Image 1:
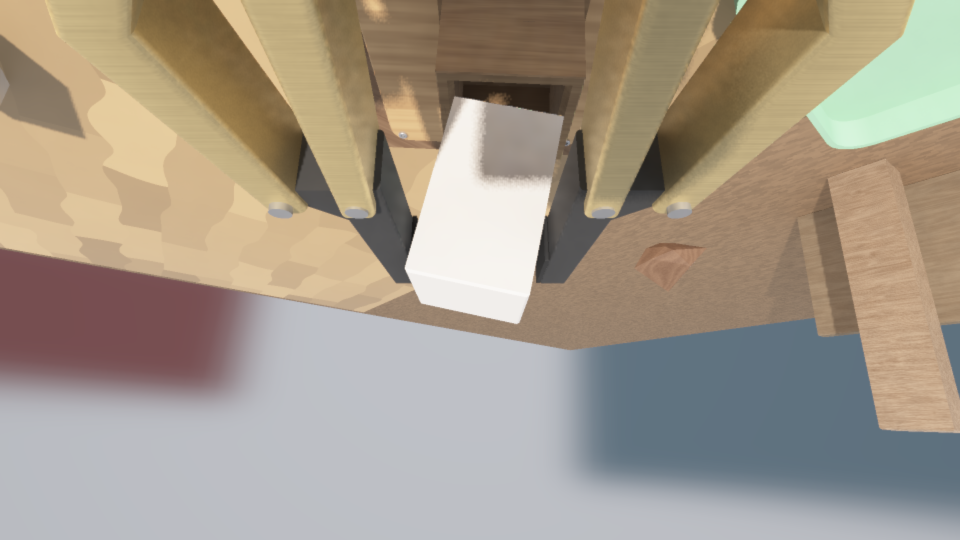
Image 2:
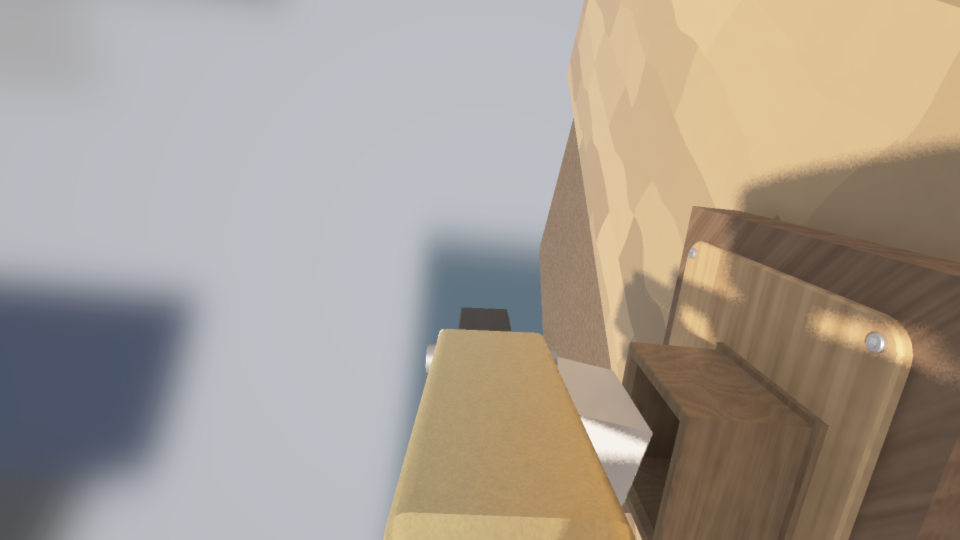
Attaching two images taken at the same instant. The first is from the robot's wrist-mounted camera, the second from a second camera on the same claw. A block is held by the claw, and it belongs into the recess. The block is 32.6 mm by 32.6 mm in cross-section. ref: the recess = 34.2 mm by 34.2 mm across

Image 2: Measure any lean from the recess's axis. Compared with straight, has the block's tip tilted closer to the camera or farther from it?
Farther from the camera.
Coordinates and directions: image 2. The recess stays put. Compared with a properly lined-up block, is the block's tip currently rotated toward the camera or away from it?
The tip is rotated 6° away from the camera.
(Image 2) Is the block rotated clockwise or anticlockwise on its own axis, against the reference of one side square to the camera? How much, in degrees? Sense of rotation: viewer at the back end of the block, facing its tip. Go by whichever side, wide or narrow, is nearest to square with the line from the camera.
Clockwise, 31°
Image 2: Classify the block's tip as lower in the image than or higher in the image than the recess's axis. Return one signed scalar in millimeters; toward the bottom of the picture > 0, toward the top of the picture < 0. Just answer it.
2
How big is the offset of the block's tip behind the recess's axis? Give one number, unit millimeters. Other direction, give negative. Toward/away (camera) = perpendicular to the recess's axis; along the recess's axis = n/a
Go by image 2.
-3
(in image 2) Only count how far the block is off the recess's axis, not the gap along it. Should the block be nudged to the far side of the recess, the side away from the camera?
Yes
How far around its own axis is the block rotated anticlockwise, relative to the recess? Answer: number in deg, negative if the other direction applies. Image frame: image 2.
0
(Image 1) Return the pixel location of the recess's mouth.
x=506, y=121
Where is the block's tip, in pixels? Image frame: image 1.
x=506, y=137
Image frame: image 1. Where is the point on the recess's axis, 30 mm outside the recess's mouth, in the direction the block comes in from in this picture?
x=503, y=201
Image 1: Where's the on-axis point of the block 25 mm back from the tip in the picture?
x=490, y=205
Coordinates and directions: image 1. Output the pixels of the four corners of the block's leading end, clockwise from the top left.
x=457, y=96, x=561, y=115, x=546, y=171, x=461, y=155
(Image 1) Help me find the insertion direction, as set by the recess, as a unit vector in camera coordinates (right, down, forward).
[0.05, -0.95, 0.32]
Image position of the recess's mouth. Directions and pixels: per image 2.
x=639, y=441
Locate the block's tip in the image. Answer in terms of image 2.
x=613, y=447
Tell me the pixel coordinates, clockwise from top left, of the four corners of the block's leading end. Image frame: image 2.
x=615, y=374, x=652, y=433, x=611, y=534, x=583, y=457
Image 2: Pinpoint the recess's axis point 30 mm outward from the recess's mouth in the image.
x=539, y=432
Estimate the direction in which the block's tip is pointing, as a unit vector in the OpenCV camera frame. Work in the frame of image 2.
[0.97, 0.25, 0.08]
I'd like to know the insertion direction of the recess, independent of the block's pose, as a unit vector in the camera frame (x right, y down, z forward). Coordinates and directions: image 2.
[1.00, 0.09, 0.03]
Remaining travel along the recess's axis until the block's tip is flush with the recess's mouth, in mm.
9 mm
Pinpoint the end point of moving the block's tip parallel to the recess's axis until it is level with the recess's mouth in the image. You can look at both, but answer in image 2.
x=644, y=450
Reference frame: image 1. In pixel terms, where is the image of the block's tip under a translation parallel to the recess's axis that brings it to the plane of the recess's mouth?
x=507, y=114
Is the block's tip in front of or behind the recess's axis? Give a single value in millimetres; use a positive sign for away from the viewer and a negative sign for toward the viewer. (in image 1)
-4
